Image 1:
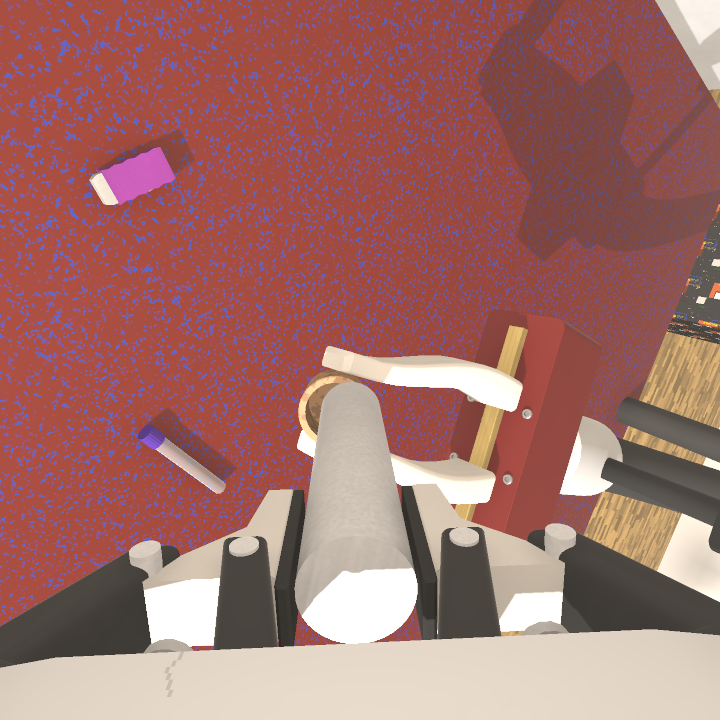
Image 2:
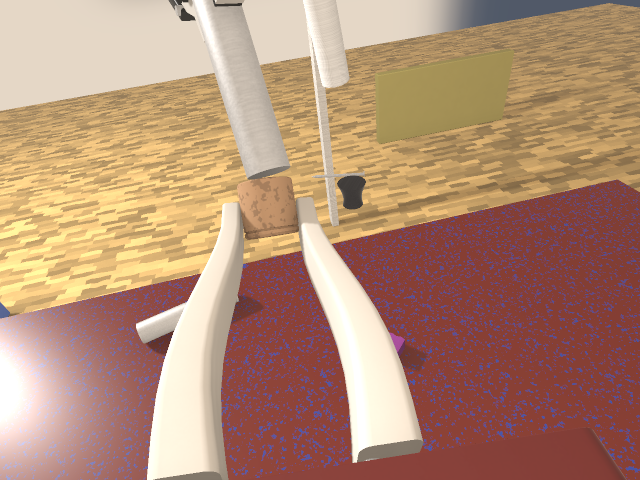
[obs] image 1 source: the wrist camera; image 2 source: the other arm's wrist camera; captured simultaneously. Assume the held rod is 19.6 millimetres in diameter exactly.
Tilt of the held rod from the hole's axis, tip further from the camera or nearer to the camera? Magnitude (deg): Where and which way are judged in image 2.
Further, 1.8°
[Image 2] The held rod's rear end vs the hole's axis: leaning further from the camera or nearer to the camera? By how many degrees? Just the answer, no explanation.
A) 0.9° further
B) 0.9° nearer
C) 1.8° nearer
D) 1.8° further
C
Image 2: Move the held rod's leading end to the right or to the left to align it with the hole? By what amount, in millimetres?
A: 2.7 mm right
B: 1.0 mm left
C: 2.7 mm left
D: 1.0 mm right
C
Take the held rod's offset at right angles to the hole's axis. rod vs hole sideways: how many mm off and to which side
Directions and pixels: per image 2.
2.7 mm, right
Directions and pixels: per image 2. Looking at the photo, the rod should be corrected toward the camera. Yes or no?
No
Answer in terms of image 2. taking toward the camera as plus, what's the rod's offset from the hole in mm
+4.8 mm
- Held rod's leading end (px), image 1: (350, 410)
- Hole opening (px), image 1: (334, 412)
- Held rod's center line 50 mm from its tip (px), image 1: (352, 477)
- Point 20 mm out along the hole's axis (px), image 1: (334, 424)
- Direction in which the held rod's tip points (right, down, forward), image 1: [-0.03, -0.22, 0.98]
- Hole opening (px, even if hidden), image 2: (264, 182)
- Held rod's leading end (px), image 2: (269, 172)
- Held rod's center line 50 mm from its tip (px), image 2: (234, 60)
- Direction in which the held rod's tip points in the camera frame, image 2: [0.29, 0.96, 0.06]
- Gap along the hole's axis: 2.9 mm
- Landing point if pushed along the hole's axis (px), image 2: (270, 179)
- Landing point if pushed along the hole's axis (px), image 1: (350, 408)
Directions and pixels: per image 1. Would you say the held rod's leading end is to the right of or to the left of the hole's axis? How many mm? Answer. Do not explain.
Right, 5.3 mm
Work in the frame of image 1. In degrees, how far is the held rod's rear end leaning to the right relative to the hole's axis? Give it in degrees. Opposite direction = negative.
-0.6
